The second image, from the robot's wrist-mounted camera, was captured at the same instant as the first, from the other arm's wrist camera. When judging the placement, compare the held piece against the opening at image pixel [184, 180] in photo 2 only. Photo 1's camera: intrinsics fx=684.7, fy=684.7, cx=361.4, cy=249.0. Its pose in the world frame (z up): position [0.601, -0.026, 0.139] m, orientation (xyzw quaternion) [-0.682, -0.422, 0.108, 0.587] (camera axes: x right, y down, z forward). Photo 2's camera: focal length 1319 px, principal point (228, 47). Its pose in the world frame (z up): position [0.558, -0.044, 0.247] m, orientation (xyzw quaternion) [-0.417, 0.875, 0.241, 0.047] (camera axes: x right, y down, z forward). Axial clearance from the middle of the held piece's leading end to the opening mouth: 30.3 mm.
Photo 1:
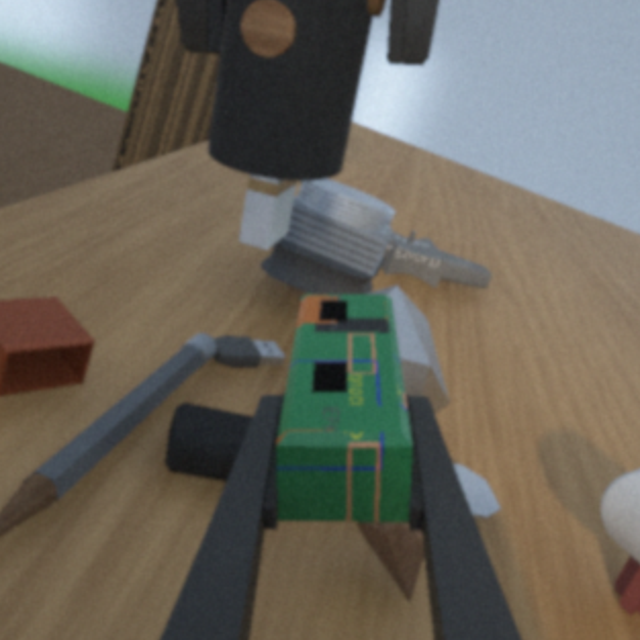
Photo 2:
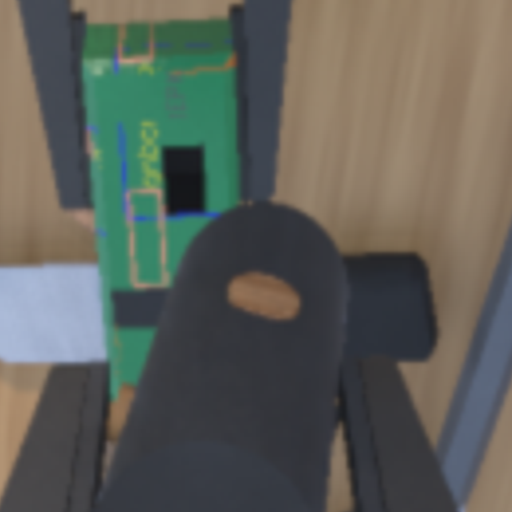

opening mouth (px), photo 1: (330, 376)
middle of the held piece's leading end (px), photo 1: (264, 237)
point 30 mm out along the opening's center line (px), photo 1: (330, 230)
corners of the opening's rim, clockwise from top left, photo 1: (315, 361), (346, 361), (346, 392), (312, 391)
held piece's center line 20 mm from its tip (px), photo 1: (283, 124)
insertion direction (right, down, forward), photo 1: [-0.02, 0.94, 0.34]
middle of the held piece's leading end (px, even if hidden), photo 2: (271, 242)
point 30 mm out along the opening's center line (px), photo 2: (187, 282)
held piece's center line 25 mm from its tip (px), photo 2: (248, 347)
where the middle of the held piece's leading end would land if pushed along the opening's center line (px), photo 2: (256, 144)
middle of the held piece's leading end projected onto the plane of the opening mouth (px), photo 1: (268, 390)

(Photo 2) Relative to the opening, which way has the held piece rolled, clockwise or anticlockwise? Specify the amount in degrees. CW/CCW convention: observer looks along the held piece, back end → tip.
14 degrees clockwise

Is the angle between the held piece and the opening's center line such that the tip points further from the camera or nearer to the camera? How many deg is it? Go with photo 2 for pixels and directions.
1 degree further

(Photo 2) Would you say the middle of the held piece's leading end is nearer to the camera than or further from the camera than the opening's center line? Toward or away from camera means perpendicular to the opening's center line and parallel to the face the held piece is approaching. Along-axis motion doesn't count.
nearer

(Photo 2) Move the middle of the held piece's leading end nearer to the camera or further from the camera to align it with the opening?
further

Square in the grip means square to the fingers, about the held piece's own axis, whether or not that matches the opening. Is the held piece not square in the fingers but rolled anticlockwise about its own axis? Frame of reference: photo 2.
no

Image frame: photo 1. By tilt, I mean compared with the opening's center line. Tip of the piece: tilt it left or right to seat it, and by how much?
Right by 10°

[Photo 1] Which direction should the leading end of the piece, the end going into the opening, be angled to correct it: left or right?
right
